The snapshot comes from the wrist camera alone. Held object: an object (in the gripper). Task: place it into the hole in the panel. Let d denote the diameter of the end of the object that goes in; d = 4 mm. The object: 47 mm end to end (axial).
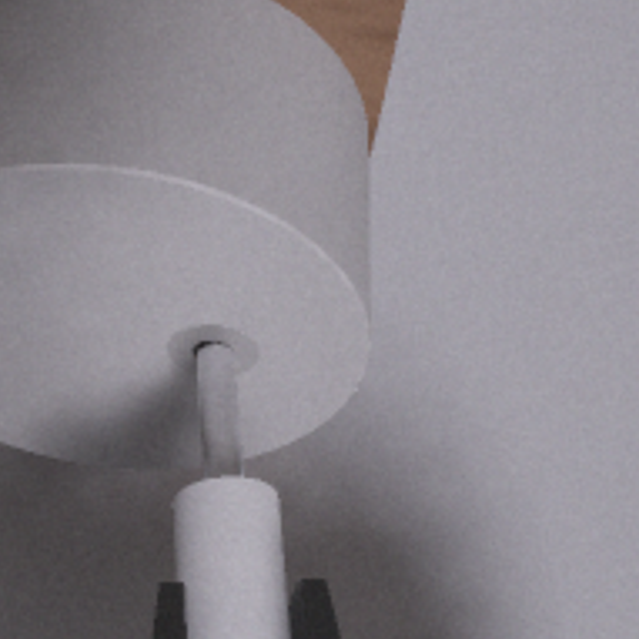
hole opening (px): (213, 351)
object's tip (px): (215, 350)
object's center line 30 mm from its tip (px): (232, 614)
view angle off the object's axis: 56 deg
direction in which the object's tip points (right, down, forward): [0.00, -0.73, 0.68]
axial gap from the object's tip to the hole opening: 0.3 cm
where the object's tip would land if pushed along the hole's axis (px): (216, 330)

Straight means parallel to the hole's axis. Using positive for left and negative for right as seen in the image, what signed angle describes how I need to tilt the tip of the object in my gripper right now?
-8°

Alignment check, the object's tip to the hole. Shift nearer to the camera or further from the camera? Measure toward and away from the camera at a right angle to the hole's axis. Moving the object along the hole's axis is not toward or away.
further

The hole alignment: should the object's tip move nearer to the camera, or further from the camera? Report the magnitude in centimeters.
further, 0.4 cm
